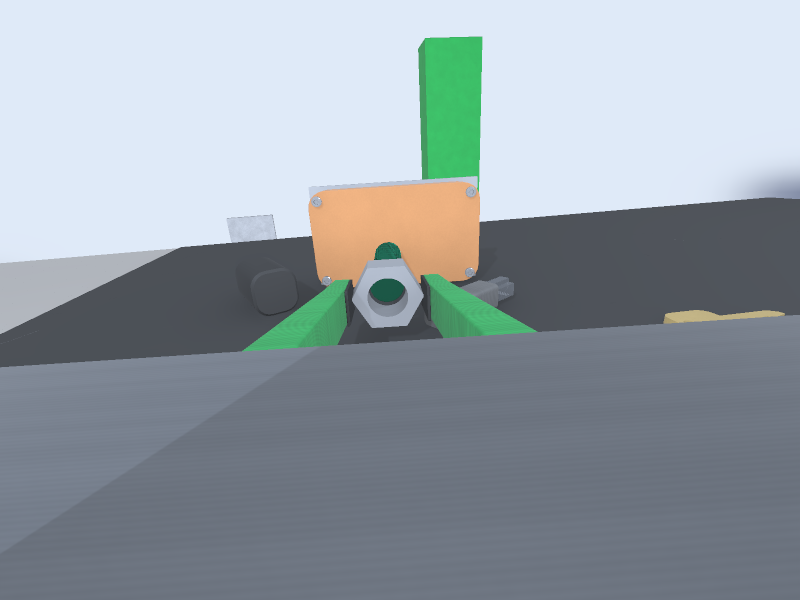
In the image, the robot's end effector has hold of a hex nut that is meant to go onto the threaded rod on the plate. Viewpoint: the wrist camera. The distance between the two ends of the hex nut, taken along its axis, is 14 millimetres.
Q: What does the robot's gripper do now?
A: It's lined up and straight, so guide it straight on.
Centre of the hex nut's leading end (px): (387, 287)
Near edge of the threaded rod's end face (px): (387, 270)
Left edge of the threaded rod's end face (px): (370, 285)
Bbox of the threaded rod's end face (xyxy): [370, 270, 403, 301]
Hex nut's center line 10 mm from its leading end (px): (387, 295)
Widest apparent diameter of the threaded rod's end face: 32 px
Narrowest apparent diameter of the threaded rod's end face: 31 px
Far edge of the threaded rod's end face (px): (386, 301)
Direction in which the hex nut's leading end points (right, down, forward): [-0.04, -0.34, 0.94]
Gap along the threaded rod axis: 2.1 mm
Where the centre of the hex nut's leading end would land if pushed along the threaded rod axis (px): (387, 286)
